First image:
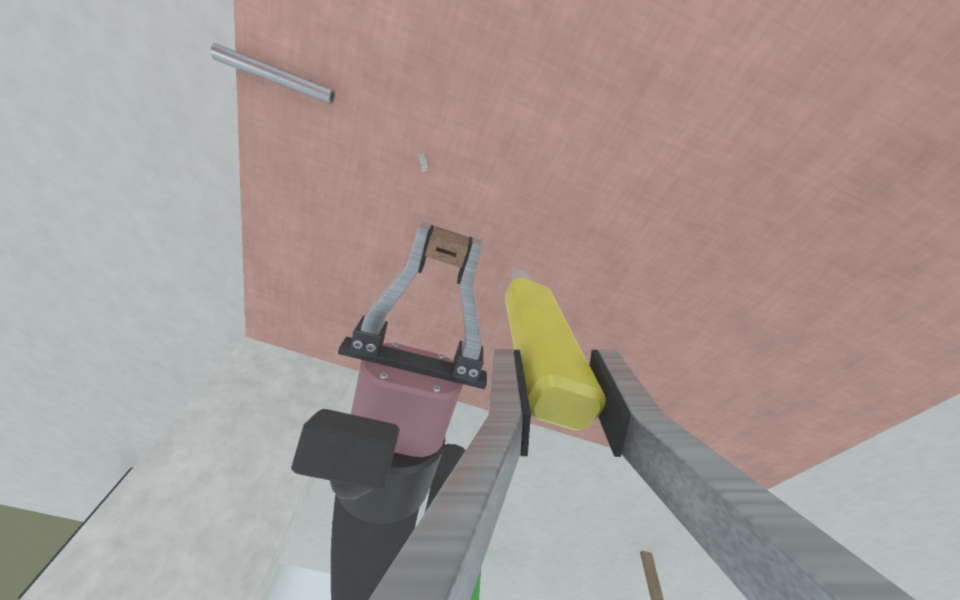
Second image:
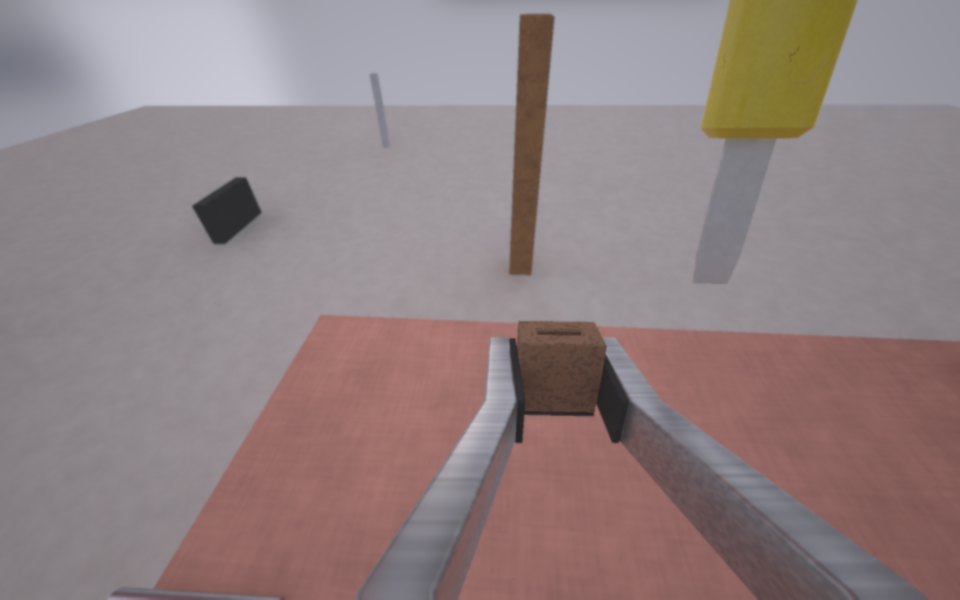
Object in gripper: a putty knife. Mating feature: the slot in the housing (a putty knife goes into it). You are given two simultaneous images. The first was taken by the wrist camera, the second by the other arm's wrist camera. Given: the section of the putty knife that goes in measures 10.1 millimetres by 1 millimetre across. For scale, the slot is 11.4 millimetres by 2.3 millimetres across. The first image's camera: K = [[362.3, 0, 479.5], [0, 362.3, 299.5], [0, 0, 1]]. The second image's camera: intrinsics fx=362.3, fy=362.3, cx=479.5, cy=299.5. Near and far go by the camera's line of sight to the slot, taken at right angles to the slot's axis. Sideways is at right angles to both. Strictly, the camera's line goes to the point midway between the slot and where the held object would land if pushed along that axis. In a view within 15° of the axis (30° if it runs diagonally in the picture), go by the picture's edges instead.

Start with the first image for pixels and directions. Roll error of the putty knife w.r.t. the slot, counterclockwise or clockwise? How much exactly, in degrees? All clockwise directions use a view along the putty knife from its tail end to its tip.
clockwise, 3°

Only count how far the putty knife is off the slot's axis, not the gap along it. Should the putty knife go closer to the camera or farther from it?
Closer

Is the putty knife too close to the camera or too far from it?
Too far

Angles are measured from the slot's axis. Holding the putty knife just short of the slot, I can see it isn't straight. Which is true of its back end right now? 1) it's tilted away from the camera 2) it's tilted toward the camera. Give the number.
2

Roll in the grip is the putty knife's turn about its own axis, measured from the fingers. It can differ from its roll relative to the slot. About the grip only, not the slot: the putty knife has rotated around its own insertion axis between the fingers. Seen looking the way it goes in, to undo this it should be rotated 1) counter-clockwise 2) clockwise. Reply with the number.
1
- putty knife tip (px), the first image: (519, 270)
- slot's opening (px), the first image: (446, 252)
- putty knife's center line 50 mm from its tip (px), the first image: (532, 309)
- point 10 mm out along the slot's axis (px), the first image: (444, 258)
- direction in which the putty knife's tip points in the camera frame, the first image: [-0.01, -0.39, 0.92]
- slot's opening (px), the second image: (560, 331)
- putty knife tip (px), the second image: (709, 283)
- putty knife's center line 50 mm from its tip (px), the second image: (774, 54)
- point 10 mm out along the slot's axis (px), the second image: (564, 297)
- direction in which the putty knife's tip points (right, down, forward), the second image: [0.01, 0.91, 0.42]
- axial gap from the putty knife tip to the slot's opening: 0.0114 m
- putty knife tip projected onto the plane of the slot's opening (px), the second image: (698, 321)
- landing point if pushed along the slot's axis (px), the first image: (516, 263)
